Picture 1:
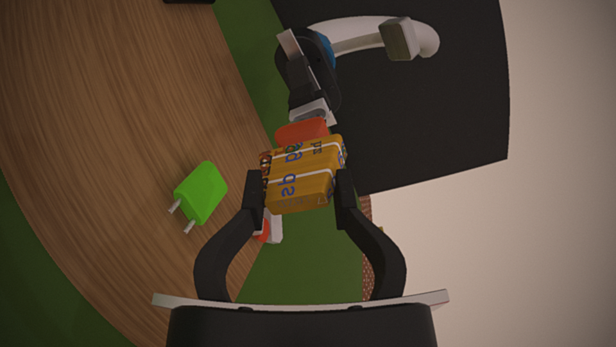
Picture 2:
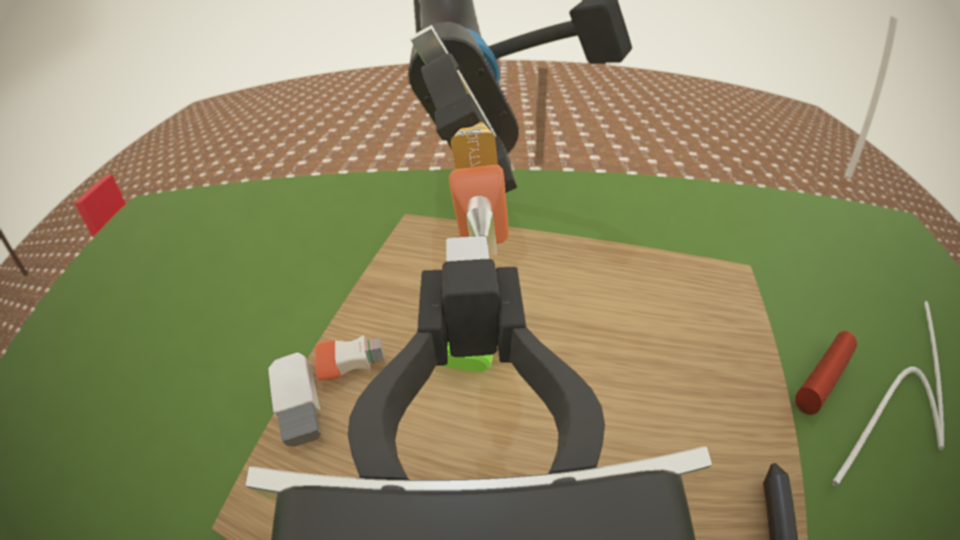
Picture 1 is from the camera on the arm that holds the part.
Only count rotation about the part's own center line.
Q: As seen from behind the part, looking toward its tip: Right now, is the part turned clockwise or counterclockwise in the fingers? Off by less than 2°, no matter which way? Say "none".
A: Counterclockwise

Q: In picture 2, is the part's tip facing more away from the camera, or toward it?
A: Toward

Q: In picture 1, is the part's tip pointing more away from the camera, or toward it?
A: Away

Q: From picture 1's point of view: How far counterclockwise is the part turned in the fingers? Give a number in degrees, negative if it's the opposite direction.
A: 20

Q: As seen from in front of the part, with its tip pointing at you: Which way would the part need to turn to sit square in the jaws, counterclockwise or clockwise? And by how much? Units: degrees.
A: Counterclockwise, 20°
